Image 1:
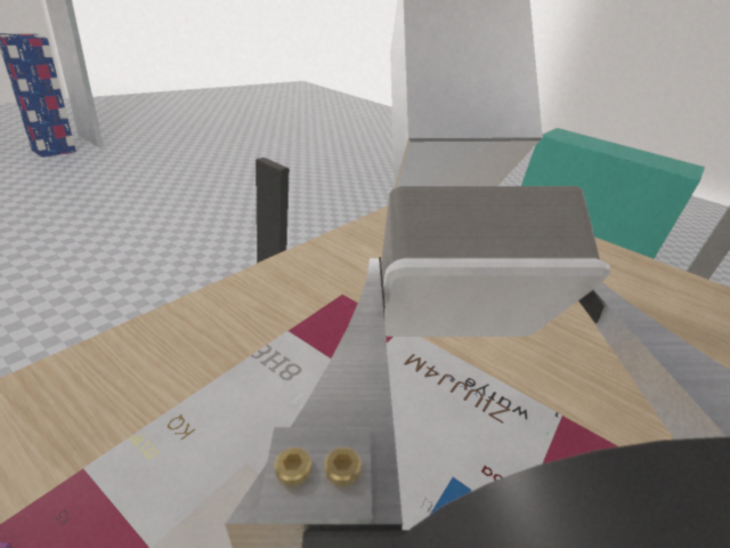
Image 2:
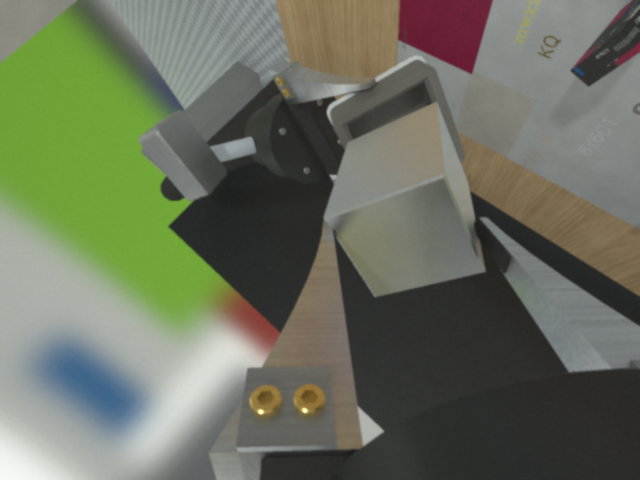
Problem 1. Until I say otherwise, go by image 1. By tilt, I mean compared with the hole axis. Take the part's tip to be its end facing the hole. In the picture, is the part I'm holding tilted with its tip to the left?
Yes

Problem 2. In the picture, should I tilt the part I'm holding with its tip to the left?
No

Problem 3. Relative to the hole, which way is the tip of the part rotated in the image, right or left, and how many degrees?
Left, 3 degrees

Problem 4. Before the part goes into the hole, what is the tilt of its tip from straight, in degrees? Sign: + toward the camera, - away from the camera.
-15°

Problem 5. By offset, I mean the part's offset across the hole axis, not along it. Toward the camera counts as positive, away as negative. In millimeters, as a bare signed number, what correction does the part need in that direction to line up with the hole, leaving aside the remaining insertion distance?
-2.4

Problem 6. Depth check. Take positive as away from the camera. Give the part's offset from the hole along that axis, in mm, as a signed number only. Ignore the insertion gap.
-2.4

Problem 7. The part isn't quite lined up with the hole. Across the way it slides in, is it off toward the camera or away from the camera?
toward
